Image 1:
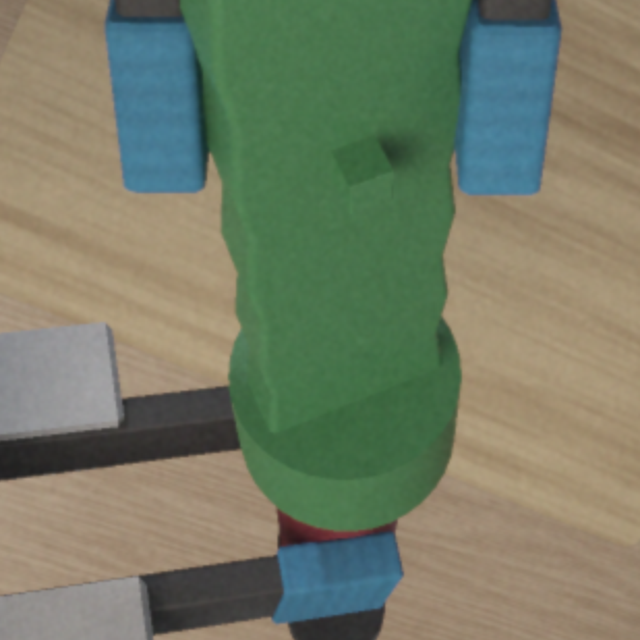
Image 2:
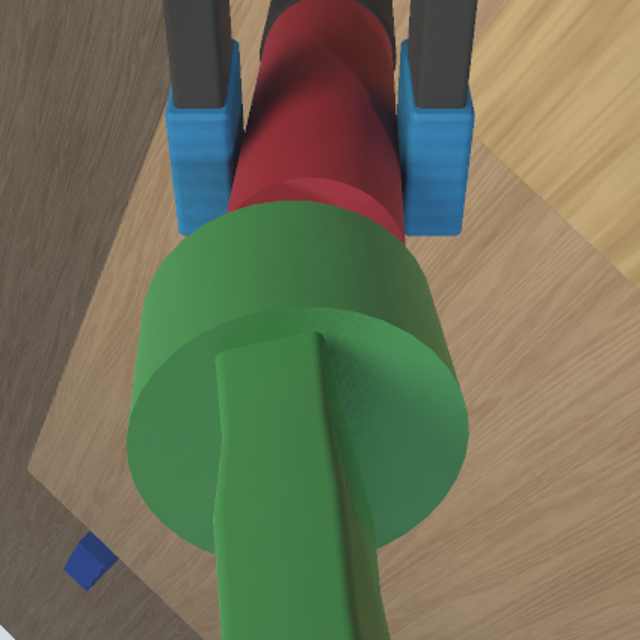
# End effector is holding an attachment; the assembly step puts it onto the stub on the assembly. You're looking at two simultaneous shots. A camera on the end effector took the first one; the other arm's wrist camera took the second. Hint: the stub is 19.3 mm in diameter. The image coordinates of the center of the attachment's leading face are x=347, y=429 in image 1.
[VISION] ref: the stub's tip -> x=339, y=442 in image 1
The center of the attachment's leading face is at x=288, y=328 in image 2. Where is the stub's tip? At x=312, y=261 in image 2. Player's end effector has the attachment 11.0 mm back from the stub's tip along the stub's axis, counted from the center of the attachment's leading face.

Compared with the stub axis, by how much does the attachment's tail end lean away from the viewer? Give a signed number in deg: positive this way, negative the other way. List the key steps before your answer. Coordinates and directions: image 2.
If it were straight, the attachment would be seen about 36° from end-on
It's seen about 35° from end-on
Its tail end leans 36 - 35 = 1° toward the viewer, so its leading end points away from the viewer
=> -1

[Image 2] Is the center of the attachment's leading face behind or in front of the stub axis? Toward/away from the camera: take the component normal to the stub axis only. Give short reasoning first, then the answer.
Image 2: leading end at x=288, y=328, stub at x=312, y=261
Image 1: leading end at x=347, y=429, stub at x=339, y=442
Let g be the gap along the axis, d the offset away from image 2's camera, and s the offset to the right in image 2
s ≈ -1.7 mm
In image 2 it looks 6.4 mm out along the axis: 0.53 g + 0.85 d + 0.01 s = 6.4
In image 1 it looks 0.9 mm across the axis (right is positive): 0.99 d - 0.13 s = 0.9
Solving: g = 11.0 mm, d = 0.7 mm
=> Behind

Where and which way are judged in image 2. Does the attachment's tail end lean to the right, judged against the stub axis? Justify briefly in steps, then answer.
Leading end at x=288, y=328
30 mm back along its center line: x=311, y=576
If it were straight, that would be at x=262, y=580
The difference has a component of 48.1 px to the right
At about 14.42 px/mm, that's 48.1 / 14.42 = 3.3 mm
Its tail end leans asin(3.3 / 30) = 6° that way, so its leading end points to the left
=> Yes
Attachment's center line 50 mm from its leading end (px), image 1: x=338, y=217
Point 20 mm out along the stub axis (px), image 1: x=340, y=393
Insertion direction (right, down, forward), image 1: [-0.01, 0.41, 0.91]
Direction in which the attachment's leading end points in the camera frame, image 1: [0.02, 0.51, 0.86]
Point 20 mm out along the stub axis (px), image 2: x=302, y=384
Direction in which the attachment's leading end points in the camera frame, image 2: [-0.08, -0.53, 0.84]
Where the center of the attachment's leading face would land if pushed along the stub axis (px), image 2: x=295, y=266
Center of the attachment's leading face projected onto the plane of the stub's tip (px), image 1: x=346, y=454

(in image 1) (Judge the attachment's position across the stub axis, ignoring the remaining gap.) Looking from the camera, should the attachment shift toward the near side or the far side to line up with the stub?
Far side

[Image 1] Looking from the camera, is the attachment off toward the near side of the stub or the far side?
Near side

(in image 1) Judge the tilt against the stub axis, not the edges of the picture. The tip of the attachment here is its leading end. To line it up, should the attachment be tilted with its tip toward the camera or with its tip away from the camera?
Tilt it 6° with its tip away from the camera.

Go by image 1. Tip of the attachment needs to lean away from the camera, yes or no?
Yes
